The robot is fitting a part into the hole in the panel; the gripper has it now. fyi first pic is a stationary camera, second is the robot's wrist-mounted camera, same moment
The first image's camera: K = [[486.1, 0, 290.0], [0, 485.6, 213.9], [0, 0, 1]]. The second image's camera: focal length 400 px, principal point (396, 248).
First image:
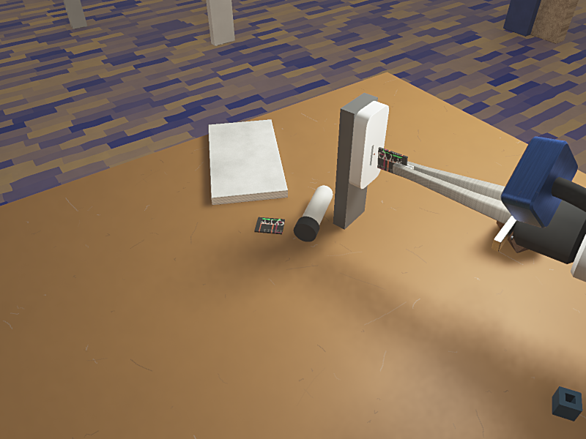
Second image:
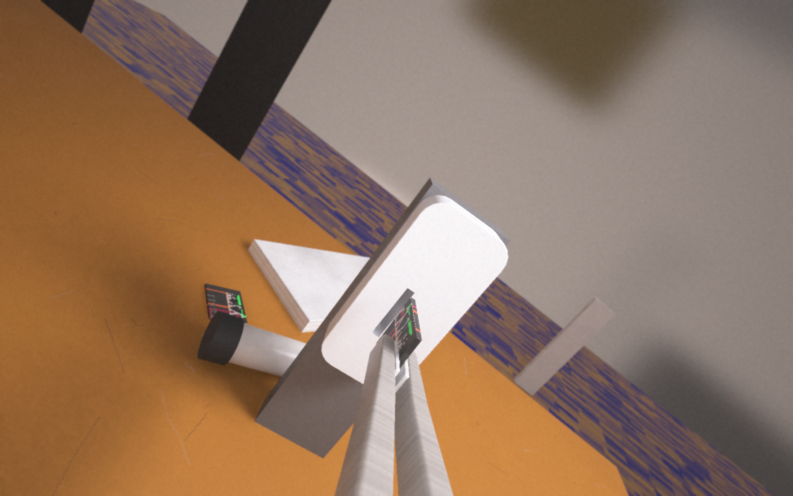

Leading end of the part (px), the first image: (378, 157)
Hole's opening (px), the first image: (371, 156)
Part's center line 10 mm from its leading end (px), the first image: (386, 160)
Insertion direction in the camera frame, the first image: [-0.77, -0.42, 0.49]
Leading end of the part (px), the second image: (395, 321)
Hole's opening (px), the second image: (392, 313)
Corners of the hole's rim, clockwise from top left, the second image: (407, 287), (414, 292), (378, 337), (371, 332)
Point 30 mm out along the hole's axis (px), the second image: (390, 355)
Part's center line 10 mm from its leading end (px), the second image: (396, 333)
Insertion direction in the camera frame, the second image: [0.01, -0.33, 0.94]
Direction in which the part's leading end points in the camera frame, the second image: [-0.02, -0.28, 0.96]
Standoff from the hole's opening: 7 mm
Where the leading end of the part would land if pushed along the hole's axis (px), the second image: (395, 312)
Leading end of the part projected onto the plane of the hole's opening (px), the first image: (372, 154)

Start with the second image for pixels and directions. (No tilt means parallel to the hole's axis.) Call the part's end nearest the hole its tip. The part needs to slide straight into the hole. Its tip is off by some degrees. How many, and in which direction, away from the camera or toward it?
3 degrees, away from the camera.

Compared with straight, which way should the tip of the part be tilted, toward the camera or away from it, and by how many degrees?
Toward the camera, 3°

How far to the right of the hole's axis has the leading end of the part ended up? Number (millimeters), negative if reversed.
1
